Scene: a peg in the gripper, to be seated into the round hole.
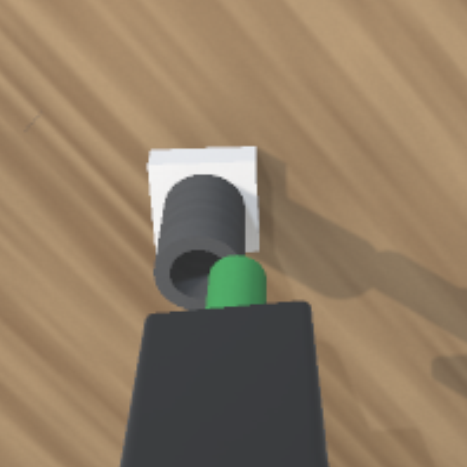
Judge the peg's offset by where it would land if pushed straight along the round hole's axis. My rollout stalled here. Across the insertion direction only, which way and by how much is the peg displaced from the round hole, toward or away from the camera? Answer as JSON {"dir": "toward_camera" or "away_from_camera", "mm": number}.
{"dir": "toward_camera", "mm": 1}
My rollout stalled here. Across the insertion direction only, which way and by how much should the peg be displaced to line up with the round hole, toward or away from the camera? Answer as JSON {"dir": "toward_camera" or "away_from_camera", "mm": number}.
{"dir": "away_from_camera", "mm": 1}
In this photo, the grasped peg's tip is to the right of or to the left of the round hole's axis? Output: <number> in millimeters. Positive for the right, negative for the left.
6
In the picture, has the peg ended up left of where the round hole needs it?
No
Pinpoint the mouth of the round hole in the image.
[199, 274]
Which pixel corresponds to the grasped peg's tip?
[237, 278]
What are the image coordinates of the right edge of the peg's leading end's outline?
[266, 280]
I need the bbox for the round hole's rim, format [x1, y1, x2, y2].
[169, 250, 228, 298]
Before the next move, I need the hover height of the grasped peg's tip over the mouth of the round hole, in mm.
2
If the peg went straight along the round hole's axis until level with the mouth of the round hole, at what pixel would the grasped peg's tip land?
[238, 271]
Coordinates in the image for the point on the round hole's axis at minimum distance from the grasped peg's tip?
[198, 281]
